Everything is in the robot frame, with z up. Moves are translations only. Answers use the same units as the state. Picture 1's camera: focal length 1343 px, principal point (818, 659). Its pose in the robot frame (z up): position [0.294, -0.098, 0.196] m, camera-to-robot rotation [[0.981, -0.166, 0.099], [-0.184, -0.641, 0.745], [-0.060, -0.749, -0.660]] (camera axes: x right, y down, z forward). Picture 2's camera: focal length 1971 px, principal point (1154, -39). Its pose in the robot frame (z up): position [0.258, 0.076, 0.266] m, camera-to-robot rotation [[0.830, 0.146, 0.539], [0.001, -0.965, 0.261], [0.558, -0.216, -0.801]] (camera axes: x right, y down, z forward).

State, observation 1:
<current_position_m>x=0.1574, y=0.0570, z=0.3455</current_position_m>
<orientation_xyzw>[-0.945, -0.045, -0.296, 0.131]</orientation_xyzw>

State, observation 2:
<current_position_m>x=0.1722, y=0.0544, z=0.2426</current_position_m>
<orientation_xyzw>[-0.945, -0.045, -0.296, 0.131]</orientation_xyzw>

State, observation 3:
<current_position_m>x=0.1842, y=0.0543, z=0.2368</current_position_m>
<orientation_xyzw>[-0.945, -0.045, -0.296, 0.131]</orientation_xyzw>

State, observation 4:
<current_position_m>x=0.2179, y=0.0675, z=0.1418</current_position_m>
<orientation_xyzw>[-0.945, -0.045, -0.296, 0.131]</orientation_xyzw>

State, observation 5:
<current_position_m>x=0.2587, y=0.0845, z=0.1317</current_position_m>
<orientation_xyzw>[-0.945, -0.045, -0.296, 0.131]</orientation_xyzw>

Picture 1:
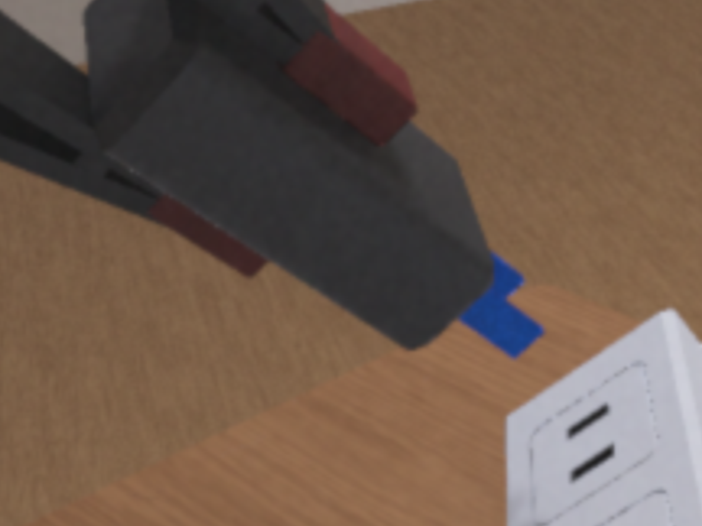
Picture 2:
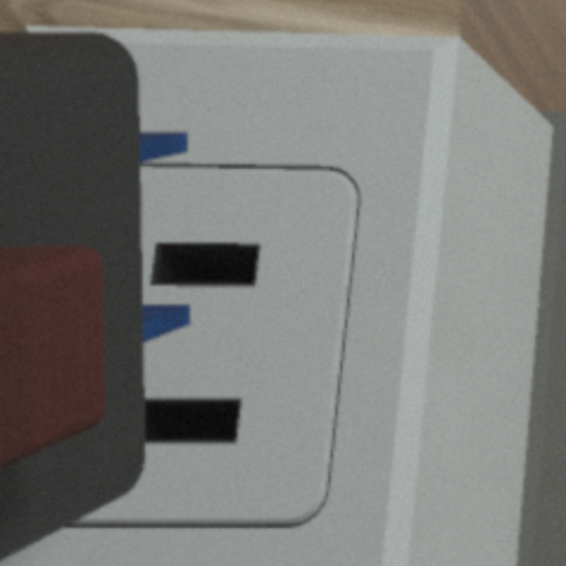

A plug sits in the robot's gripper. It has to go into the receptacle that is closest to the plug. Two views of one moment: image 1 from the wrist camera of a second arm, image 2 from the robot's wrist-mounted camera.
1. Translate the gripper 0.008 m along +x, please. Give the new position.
x=0.2667, y=0.0845, z=0.1317
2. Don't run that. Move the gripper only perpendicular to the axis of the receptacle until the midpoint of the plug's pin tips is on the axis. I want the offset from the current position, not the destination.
x=-0.0025, y=-0.0068, z=-0.0013
